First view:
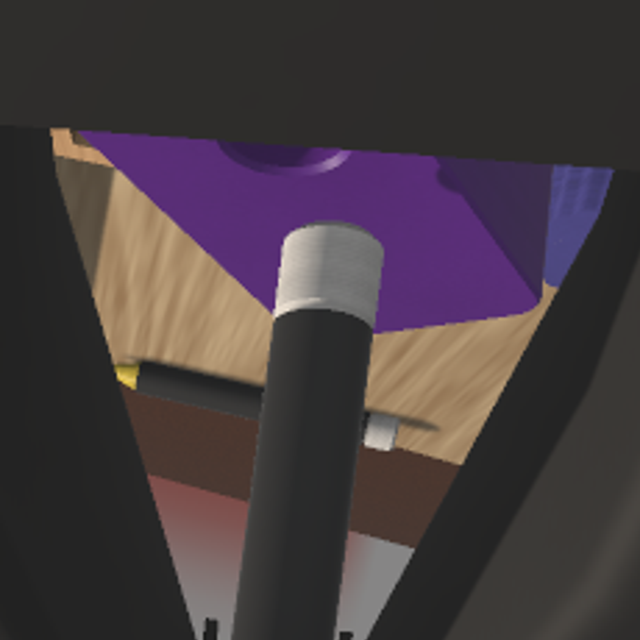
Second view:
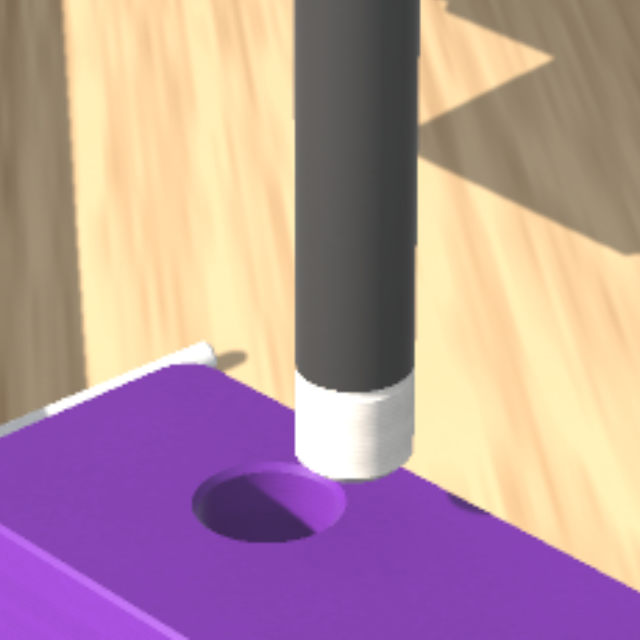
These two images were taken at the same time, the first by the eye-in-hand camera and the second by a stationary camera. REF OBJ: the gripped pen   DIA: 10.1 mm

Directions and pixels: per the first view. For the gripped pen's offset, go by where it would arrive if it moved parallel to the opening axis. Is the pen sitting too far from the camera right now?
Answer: Yes

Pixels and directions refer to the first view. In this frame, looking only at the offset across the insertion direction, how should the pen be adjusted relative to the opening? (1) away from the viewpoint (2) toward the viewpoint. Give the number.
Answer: 2

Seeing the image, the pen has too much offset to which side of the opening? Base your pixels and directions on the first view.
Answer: The right

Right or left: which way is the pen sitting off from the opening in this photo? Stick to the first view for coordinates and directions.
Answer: right

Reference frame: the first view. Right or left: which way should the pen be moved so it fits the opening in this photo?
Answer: left
